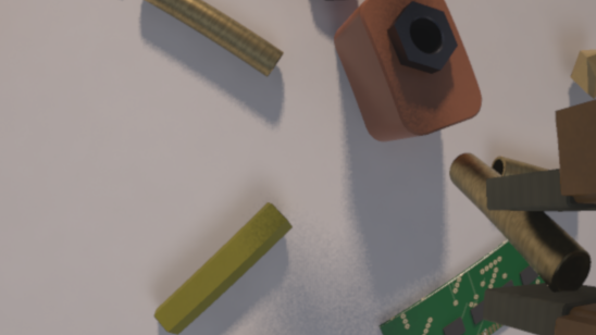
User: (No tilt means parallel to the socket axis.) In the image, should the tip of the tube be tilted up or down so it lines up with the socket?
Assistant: down

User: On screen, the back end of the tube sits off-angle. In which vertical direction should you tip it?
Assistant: Up

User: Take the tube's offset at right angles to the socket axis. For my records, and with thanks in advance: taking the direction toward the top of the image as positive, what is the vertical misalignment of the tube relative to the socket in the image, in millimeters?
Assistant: -40 mm

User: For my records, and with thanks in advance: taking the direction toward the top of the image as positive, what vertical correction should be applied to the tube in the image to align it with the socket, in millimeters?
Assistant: +40 mm

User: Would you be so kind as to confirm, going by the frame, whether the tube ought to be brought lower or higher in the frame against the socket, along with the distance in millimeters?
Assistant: Higher, 40 mm

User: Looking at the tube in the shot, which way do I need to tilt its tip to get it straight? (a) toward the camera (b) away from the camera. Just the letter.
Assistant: a
